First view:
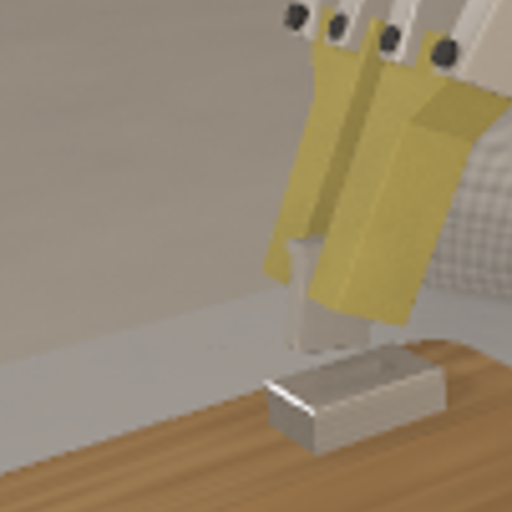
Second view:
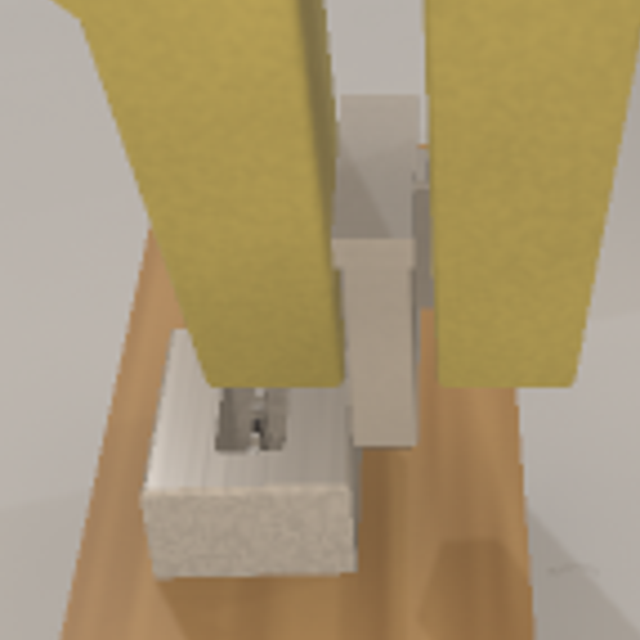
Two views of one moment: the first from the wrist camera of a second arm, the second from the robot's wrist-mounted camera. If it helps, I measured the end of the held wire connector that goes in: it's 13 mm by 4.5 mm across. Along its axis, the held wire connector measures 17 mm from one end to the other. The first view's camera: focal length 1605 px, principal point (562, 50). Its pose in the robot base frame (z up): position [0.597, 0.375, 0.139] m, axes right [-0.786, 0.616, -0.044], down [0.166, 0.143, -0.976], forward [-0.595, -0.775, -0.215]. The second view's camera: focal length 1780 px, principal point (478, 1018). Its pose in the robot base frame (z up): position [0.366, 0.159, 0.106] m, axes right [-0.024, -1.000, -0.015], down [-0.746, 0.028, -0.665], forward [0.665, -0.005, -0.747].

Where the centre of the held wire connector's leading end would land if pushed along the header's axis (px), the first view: (327, 354)
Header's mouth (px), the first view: (355, 374)
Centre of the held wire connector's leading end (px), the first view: (327, 346)
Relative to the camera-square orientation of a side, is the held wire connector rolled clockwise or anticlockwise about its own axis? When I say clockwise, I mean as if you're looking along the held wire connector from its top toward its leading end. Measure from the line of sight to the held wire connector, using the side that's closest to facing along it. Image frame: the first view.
Anticlockwise
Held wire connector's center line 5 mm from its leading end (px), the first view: (329, 315)
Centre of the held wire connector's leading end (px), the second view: (387, 386)
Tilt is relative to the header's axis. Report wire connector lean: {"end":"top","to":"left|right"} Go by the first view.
{"end":"top","to":"right"}
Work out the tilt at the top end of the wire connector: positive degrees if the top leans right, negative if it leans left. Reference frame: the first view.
+9.6°
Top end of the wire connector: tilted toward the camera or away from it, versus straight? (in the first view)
Away
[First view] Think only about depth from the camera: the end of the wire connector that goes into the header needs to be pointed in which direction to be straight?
Away from the camera
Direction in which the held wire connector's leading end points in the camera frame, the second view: [0.00, 0.51, 0.86]
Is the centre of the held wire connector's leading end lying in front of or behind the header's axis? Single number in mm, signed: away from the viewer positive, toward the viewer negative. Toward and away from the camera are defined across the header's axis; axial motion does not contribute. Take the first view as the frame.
8.9
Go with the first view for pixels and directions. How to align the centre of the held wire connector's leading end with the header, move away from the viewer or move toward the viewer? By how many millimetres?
Toward, 8.9 mm
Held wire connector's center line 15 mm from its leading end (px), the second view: (377, 195)
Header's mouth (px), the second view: (254, 401)
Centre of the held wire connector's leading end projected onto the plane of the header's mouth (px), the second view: (388, 404)
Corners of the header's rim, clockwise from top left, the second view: (226, 355), (293, 354), (284, 451), (213, 453)
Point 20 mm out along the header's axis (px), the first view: (345, 250)
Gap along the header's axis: 1.4 mm
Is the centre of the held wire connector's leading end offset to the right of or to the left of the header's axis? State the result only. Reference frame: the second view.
Right
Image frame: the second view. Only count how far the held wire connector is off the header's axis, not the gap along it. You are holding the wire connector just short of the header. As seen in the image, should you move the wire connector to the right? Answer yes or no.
No
